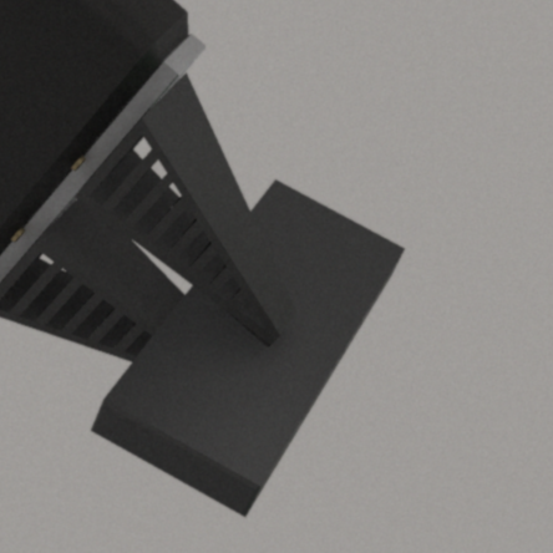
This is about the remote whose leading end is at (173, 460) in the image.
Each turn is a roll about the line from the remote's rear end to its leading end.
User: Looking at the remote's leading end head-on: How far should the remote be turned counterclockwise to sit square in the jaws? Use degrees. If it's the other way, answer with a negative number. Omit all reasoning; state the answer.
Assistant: -16.2
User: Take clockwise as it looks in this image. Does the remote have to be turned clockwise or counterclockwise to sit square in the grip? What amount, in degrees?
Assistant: 16.2° clockwise
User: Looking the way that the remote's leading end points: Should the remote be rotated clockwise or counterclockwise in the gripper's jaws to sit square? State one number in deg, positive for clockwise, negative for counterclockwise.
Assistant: -16.2
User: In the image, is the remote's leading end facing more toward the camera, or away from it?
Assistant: Toward
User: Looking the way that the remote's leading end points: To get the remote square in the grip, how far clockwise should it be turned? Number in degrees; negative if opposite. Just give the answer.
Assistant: -16.2
